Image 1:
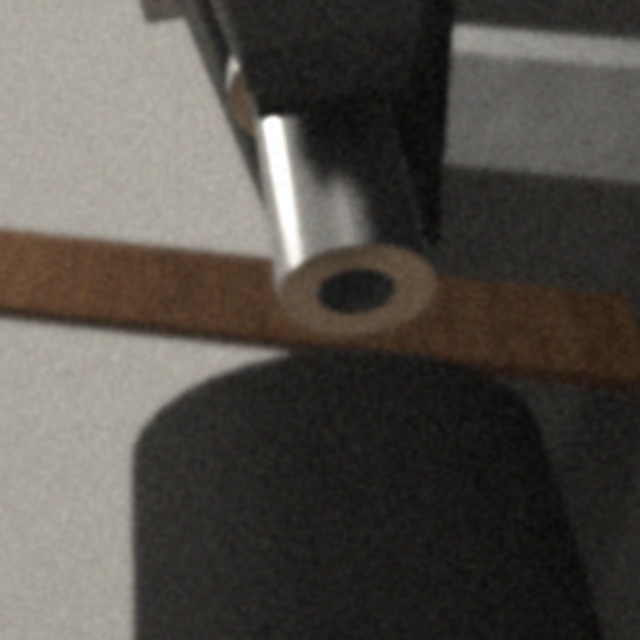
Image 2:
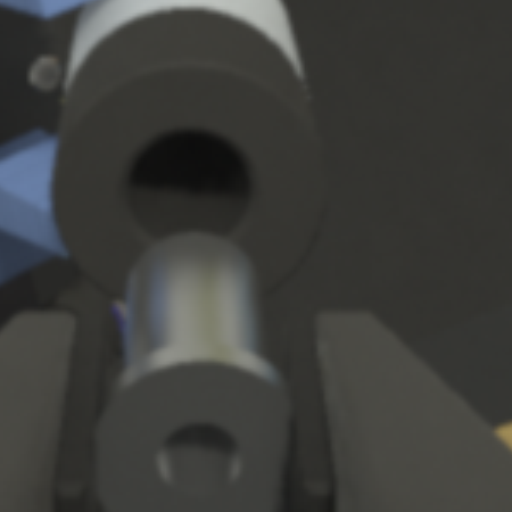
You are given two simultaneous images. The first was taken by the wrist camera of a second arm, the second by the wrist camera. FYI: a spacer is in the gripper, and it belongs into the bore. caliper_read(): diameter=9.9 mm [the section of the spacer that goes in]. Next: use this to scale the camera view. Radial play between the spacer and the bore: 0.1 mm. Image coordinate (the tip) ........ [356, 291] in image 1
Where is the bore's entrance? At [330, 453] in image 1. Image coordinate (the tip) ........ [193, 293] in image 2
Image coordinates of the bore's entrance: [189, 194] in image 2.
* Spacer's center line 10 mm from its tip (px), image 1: [332, 171]
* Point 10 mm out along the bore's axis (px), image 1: [307, 302]
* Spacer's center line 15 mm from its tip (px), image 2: [198, 412]
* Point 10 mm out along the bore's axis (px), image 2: [191, 253]
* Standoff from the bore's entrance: 10.4 mm
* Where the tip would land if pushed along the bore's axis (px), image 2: [190, 229]
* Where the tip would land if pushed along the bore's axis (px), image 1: [387, 449]
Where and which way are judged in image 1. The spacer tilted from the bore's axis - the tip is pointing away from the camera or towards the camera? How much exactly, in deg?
0 degrees
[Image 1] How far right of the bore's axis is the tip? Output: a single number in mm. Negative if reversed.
+3.1
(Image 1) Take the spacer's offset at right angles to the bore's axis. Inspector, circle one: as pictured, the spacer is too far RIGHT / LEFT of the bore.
Right
